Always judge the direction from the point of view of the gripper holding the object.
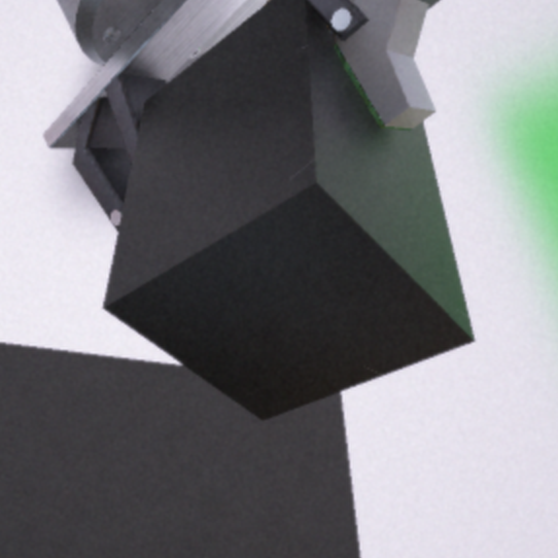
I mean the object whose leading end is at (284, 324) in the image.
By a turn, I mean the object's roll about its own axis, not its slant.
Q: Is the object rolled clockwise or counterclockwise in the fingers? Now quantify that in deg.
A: Counterclockwise, 6°
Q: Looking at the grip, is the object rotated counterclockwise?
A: Yes
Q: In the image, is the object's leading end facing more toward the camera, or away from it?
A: Toward
